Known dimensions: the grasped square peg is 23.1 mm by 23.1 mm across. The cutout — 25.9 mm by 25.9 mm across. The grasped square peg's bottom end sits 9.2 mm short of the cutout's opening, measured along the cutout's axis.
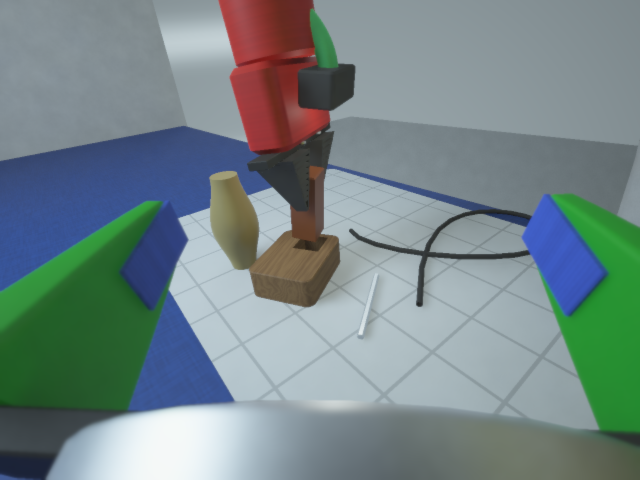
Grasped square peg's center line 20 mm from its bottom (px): (307, 215)
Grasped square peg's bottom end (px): (308, 233)
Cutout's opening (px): (310, 242)

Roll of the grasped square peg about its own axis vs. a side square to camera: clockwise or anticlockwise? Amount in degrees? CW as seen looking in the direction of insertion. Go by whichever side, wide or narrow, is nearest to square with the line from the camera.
Clockwise, 22°
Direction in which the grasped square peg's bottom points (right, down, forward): [0.00, 0.80, 0.60]
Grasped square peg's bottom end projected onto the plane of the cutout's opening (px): (309, 242)

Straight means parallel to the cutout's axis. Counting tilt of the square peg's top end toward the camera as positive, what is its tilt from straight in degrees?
7°

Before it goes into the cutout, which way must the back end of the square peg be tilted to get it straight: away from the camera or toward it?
The back end must be tilted 7° away from the camera.
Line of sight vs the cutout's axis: 60°
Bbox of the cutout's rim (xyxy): [292, 234, 328, 251]
